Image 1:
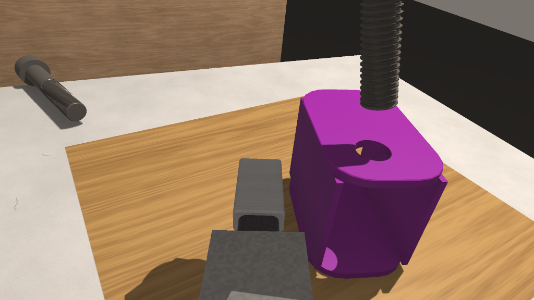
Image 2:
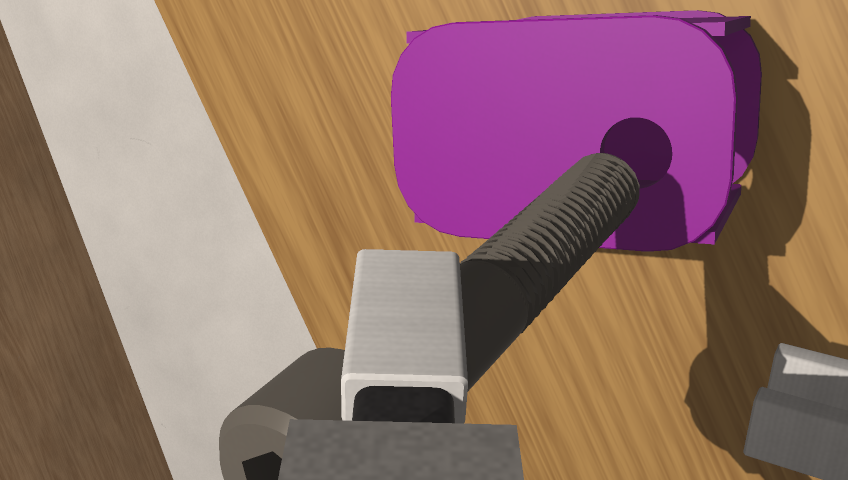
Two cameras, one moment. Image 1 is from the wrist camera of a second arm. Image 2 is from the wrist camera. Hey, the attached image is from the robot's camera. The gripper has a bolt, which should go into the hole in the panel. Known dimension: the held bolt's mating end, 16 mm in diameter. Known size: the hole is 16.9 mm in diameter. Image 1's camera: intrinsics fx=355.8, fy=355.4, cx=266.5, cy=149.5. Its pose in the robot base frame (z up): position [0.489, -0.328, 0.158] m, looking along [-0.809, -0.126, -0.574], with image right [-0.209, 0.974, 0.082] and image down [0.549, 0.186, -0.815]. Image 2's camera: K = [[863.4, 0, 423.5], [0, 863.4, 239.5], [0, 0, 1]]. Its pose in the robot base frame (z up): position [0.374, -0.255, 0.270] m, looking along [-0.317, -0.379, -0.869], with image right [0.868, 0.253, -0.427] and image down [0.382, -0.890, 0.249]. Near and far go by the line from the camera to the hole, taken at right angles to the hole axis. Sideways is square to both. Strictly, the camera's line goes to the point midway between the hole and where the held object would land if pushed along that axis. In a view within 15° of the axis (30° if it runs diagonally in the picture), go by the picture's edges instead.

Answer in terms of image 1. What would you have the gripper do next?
Tilt the bolt's back end 13.3° right, pivoting on its tip. Move the bolt 4 mm right. Then push it straight in.
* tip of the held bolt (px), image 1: [378, 103]
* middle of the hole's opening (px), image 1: [373, 150]
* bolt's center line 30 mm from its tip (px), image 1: [380, 31]
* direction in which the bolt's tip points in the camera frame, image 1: [0.12, 0.87, 0.47]
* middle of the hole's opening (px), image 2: [635, 153]
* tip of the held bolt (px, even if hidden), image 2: [605, 186]
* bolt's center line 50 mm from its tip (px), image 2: [494, 293]
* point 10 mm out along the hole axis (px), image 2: [625, 160]
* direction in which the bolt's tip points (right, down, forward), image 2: [0.53, -0.41, 0.74]
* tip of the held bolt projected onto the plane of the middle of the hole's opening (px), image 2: [629, 167]
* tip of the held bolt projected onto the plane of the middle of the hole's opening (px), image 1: [365, 148]
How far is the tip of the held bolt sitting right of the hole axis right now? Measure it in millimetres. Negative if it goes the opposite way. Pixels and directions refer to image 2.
-1
